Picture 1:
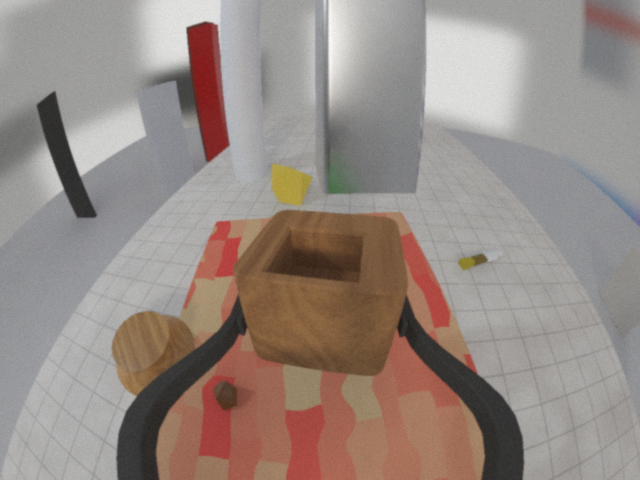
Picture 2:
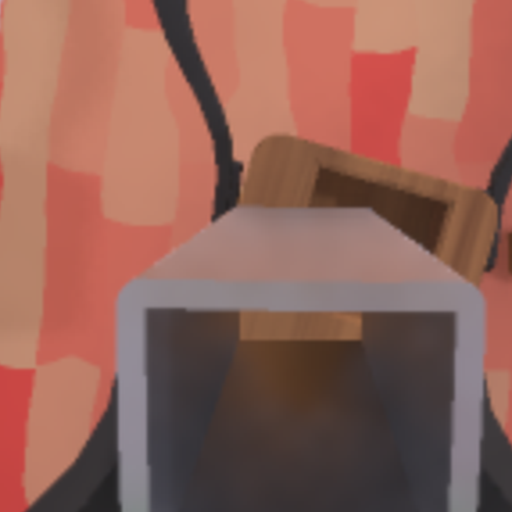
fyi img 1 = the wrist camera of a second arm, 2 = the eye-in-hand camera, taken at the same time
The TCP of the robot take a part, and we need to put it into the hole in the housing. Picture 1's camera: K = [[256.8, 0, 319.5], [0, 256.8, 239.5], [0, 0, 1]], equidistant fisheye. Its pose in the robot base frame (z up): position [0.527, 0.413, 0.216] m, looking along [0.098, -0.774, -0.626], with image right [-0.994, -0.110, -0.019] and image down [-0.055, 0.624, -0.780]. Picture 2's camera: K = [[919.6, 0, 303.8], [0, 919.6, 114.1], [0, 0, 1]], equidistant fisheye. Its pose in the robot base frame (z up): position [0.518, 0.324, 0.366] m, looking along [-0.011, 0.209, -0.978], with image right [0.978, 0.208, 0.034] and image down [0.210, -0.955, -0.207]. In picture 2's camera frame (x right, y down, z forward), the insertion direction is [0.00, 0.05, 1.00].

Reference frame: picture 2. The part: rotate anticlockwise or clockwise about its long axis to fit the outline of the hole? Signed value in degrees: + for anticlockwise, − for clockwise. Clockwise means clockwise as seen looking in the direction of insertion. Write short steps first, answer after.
Across its tip, its midline runs from (227, 279) to (374, 280)
Matched to the hole, that would run from (230, 259) to (371, 300)
So it's rolled about 15° anticlockwise
Answer: -15

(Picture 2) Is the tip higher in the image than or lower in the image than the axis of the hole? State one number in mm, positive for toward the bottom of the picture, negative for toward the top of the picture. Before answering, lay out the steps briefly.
Tip at (301, 280), hole at (366, 250)
Gap along the axis ≈ 25.7 mm
Pushed straight in, it lands at (301, 266)
Its miss has a component of 15.0 px toward the bottom of the picture
Scale that way ≈ 4.27 px/mm
Offset = 15.0 / 4.27 = 3.5 mm
Answer: 3.5

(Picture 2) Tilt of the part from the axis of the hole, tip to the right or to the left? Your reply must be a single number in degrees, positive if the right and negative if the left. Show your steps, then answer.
Tip at (301, 280)
50 mm back along its center line: (300, 323)
If it were straight, that would be at (300, 323)
The difference has a component of 0.6 px to the right
At about 6.67 px/mm, that's 0.6 / 6.67 = 0.1 mm
Its rear end leans asin(0.1 / 50) = 0° that way
Answer: 0

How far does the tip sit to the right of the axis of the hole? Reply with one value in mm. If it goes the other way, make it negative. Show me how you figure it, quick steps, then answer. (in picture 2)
Tip at (301, 280), hole at (366, 250)
Gap along the axis ≈ 25.7 mm
Pushed straight in, it lands at (301, 266)
Its miss has a component of 64.5 px to the left
Scale that way ≈ 4.31 px/mm
Offset = 64.5 / 4.31 = 15.0 mm
Answer: -15.0

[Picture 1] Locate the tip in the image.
(361, 179)

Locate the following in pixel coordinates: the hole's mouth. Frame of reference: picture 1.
(319, 249)

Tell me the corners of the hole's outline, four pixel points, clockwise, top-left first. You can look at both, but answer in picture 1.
(290, 227), (363, 233), (360, 280), (264, 269)

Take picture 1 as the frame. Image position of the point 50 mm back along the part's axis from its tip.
(365, 36)

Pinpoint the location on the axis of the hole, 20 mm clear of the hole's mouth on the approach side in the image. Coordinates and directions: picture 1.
(319, 199)

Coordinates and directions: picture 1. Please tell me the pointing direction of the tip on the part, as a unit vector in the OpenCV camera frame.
[0.00, 0.87, 0.49]

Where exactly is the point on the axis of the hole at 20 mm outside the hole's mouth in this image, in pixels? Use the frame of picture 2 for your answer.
(372, 260)

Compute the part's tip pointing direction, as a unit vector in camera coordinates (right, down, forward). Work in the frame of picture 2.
[0.00, 0.05, 1.00]

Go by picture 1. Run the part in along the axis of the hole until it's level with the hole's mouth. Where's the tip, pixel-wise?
(356, 243)
